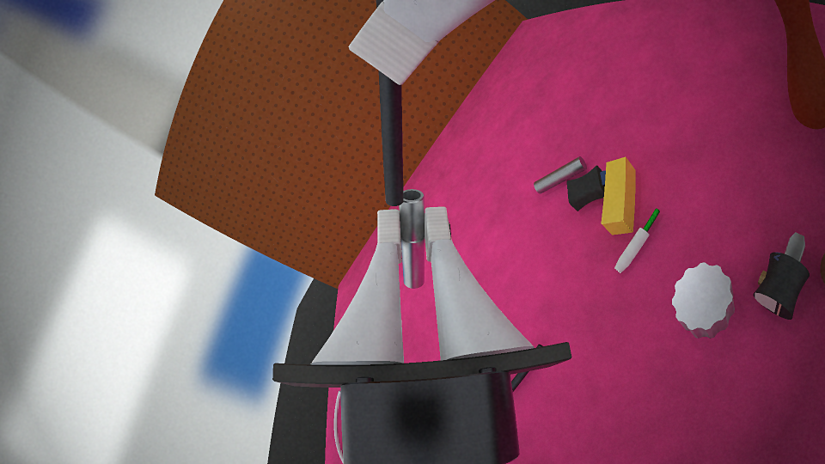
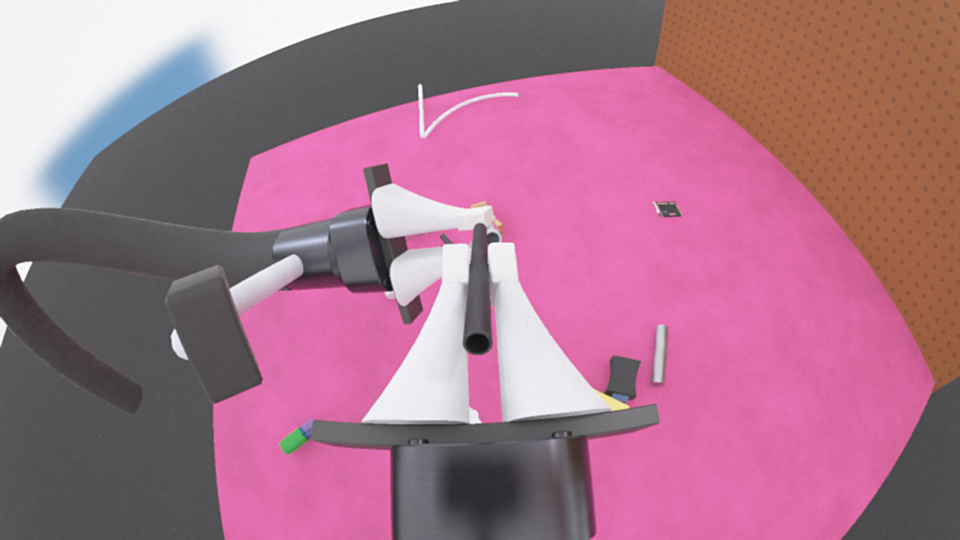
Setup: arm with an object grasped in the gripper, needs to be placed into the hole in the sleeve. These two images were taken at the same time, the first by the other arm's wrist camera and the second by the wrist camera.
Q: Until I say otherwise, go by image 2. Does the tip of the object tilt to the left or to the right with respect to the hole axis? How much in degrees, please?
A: right, 3.9 degrees

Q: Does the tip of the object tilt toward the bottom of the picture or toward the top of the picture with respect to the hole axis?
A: up

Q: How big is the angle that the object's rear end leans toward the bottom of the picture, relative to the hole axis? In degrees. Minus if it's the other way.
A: 2.0

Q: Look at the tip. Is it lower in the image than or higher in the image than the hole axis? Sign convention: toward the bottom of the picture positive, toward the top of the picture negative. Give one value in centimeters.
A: -0.52

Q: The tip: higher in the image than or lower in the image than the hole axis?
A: higher

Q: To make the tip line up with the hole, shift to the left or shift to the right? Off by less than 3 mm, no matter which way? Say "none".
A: right

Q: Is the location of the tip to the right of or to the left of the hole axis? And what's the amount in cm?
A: left, 0.61 cm
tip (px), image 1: [394, 200]
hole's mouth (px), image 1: [411, 195]
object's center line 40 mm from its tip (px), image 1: [390, 90]
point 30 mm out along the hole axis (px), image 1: [408, 117]
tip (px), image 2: [480, 229]
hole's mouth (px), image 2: [492, 239]
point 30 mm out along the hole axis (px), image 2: [499, 256]
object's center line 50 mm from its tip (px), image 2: [479, 263]
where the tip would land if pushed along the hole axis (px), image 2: [479, 228]
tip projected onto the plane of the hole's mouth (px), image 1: [394, 203]

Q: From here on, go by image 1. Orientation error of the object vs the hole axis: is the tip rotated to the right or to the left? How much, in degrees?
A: left, 1.3 degrees
